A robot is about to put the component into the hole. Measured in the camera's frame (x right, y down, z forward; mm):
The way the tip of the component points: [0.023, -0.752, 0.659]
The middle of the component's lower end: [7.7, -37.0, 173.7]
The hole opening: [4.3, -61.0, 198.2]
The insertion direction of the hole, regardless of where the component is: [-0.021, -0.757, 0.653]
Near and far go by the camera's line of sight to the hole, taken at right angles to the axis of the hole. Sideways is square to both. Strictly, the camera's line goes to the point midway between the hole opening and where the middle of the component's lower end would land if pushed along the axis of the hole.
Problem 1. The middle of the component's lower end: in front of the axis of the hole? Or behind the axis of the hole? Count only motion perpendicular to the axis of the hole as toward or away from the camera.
in front
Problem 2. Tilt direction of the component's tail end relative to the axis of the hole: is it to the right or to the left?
left
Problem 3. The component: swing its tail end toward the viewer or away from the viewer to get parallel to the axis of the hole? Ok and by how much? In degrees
away, 1°
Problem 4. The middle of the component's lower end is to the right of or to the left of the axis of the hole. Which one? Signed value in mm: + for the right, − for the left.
+3
